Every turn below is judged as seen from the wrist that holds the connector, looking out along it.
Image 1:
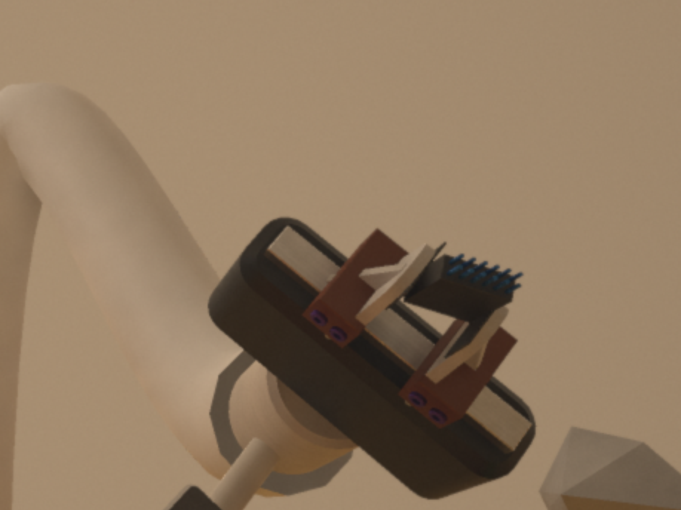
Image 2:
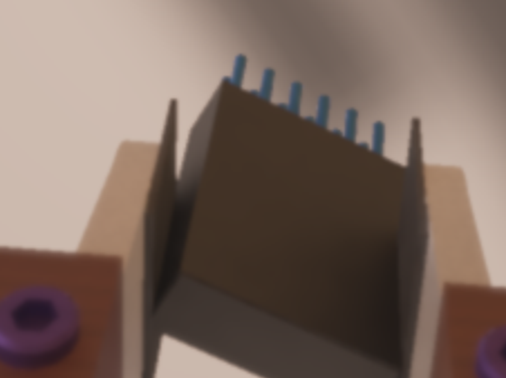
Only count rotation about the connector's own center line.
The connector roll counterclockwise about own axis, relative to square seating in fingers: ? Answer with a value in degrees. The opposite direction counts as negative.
-25

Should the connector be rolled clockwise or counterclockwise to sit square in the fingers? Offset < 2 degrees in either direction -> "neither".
Counterclockwise
